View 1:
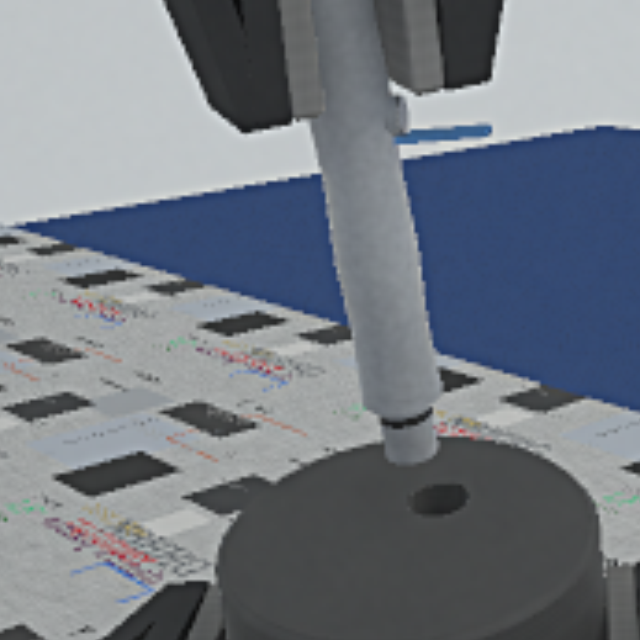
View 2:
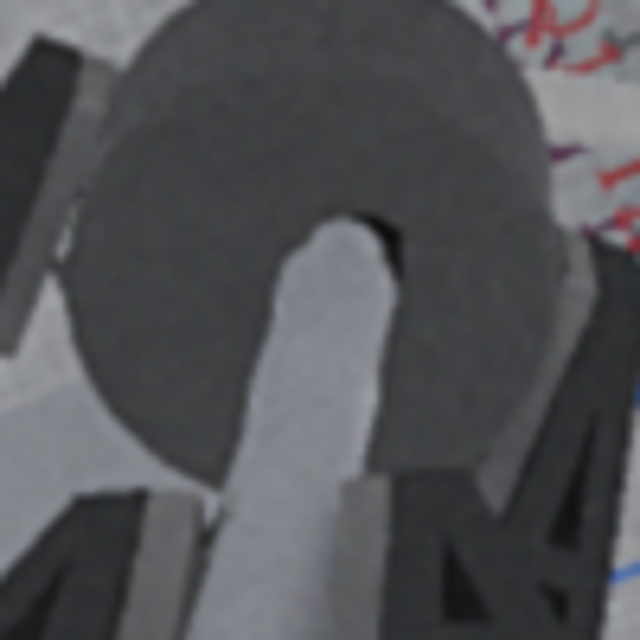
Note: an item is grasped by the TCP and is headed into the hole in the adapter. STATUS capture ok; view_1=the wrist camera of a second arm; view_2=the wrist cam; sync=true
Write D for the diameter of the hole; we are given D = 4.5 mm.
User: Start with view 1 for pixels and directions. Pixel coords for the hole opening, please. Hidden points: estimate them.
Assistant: [437, 498]
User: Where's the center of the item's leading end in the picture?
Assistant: [412, 451]
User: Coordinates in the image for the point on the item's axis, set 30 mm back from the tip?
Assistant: [343, 69]
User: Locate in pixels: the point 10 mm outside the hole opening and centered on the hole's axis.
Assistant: [424, 380]
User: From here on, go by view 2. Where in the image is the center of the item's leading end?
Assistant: [344, 253]
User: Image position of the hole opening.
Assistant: [367, 252]
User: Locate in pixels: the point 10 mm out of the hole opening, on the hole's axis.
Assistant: [361, 340]
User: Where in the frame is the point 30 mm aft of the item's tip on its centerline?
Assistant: [282, 544]
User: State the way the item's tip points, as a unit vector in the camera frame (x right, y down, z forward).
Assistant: [0.09, -0.25, 0.97]
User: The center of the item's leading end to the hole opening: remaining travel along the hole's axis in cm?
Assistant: 0.3 cm
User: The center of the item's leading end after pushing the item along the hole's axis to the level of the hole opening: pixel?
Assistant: [346, 225]
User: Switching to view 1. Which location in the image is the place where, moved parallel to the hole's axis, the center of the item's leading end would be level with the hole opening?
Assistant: [417, 491]
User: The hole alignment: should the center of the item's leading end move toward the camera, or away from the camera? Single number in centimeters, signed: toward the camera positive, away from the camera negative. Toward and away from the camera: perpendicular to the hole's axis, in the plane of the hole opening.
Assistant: 0.1
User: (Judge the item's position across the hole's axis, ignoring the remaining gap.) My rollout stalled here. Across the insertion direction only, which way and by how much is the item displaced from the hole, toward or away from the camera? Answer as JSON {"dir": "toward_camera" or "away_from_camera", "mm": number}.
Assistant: {"dir": "away_from_camera", "mm": 1}
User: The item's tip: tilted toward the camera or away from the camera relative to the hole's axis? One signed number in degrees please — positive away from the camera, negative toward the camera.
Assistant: -1.2
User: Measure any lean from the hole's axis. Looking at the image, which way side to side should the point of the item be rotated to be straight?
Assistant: Left
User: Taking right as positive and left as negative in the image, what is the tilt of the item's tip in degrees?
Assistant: 3.3°
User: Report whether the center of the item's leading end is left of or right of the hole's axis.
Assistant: left
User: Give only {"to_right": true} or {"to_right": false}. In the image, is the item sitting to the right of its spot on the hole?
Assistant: {"to_right": false}
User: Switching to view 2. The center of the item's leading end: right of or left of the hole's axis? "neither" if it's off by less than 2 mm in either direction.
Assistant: neither
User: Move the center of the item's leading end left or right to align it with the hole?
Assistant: right
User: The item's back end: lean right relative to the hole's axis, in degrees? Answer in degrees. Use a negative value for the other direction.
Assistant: -3.0
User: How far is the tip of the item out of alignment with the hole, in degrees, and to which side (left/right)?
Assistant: 3.0 degrees, right
